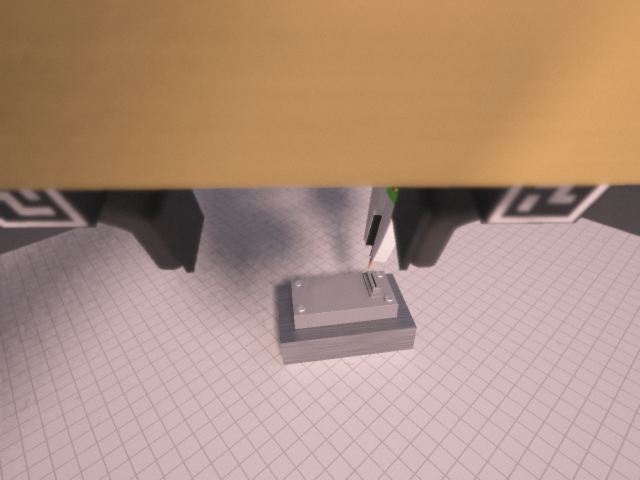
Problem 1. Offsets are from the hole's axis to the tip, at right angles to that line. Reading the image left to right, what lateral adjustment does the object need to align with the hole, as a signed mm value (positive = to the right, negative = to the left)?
+2.7 mm

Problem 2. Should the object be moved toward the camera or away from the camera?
toward the camera

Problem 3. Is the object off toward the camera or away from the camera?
away from the camera

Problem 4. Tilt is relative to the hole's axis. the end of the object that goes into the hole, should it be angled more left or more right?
right

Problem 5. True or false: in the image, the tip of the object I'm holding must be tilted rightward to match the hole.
True

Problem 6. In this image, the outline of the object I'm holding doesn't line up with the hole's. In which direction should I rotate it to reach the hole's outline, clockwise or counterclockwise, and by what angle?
Counterclockwise, 29.8°.

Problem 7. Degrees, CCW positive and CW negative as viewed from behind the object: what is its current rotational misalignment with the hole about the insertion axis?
-29.8°

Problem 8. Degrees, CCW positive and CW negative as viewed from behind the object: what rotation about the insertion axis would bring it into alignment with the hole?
29.8°

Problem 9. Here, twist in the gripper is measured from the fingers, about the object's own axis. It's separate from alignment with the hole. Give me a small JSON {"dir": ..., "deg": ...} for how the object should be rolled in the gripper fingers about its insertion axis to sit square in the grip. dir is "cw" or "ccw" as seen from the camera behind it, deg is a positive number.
{"dir": "ccw", "deg": 29.8}

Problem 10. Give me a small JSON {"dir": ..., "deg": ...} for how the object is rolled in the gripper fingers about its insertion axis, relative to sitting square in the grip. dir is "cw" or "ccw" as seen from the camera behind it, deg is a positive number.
{"dir": "cw", "deg": 29.8}
